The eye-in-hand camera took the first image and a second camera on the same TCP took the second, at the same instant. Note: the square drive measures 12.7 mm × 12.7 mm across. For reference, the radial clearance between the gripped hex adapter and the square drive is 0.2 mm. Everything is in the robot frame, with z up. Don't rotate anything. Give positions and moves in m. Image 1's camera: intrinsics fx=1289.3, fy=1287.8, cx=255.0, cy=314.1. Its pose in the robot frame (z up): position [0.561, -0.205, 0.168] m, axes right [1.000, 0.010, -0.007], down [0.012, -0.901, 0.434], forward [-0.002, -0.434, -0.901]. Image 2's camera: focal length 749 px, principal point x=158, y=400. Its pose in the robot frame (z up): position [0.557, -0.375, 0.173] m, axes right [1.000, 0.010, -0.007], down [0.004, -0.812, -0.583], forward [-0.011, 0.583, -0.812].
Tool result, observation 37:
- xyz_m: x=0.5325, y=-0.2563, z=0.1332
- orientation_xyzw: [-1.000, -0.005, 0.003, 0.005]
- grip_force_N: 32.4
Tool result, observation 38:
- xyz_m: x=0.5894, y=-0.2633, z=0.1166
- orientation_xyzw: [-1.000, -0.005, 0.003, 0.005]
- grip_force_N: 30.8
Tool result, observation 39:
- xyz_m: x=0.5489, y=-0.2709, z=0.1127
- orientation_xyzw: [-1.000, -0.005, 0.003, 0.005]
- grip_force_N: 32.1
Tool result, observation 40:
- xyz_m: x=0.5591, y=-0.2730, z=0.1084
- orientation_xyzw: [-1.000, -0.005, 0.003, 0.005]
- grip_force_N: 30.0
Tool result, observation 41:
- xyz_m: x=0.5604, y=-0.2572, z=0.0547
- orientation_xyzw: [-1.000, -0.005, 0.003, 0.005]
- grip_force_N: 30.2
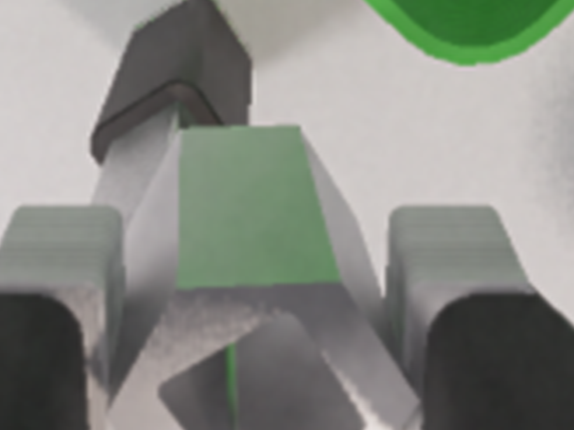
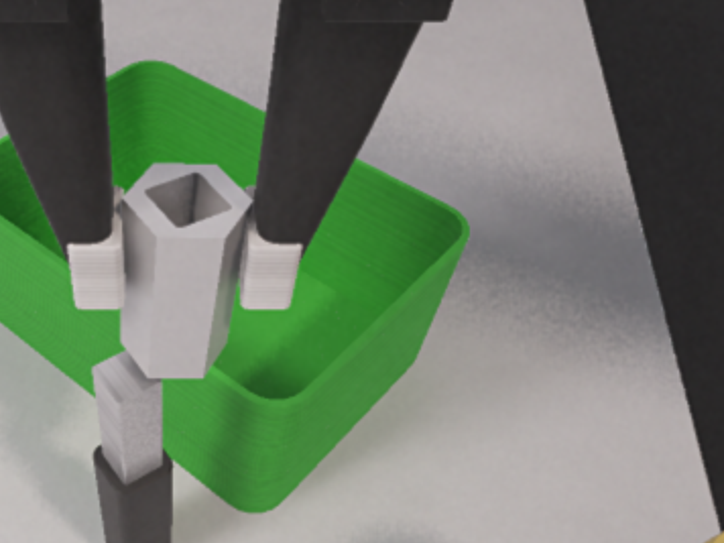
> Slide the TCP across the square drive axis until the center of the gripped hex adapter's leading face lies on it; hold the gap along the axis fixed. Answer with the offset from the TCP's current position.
x=-0.0112, y=-0.0071, z=0.0000

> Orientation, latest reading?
[-1.000, -0.005, 0.003, 0.005]

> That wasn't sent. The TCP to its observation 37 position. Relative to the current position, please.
x=-0.0279, y=0.0009, z=0.0785
